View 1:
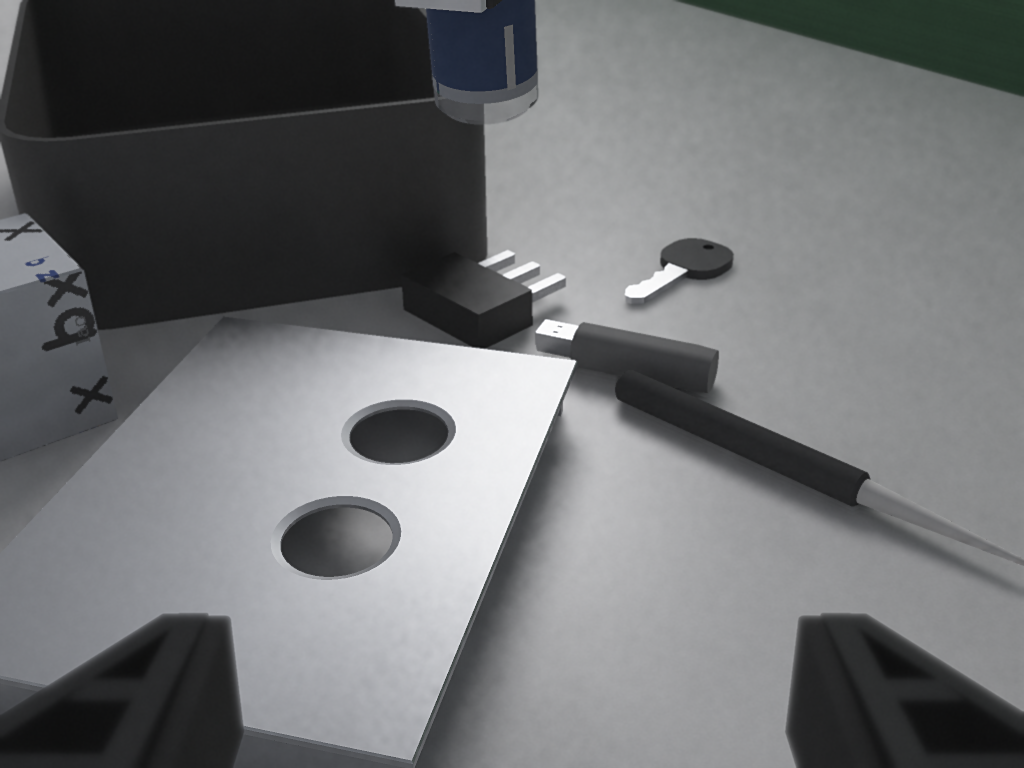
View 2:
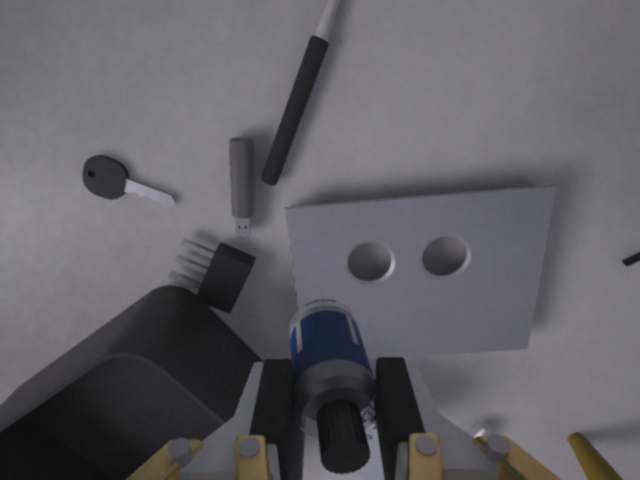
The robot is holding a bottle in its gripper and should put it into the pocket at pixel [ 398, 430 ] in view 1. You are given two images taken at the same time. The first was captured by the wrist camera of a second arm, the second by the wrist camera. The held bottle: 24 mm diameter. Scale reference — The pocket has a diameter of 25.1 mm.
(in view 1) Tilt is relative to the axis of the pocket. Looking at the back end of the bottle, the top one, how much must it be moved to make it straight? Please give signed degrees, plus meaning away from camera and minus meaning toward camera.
+6°
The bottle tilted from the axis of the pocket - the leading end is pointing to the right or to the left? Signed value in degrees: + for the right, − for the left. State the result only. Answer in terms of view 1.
3
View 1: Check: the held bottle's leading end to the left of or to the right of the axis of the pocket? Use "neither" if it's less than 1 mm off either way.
right
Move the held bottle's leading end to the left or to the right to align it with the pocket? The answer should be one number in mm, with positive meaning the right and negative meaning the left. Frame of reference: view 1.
-25.2
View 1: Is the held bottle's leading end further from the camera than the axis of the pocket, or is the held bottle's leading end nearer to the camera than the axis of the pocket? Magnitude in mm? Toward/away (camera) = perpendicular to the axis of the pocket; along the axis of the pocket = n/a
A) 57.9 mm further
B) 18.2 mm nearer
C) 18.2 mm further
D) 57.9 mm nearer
C
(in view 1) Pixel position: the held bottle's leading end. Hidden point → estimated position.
[487, 105]
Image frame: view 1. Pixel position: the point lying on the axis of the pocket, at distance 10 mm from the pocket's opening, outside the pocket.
[396, 397]
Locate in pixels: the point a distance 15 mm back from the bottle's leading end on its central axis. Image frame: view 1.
[483, 42]
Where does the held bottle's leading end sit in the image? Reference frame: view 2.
[322, 323]
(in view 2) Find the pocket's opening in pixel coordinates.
[369, 263]
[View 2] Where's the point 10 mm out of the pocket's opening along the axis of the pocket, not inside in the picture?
[371, 271]
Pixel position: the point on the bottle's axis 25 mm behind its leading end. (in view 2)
[331, 374]
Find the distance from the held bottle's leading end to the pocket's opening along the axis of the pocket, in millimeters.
77.8
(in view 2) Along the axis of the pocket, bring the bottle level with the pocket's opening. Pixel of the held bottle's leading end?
[322, 237]
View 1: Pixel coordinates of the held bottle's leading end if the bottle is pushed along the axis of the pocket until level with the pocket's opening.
[493, 387]
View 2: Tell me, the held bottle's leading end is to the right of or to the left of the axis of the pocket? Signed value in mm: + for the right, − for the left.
-24.3
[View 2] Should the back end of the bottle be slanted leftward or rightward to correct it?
It should be slanted leftward.
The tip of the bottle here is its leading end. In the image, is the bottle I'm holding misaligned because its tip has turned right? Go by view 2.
No
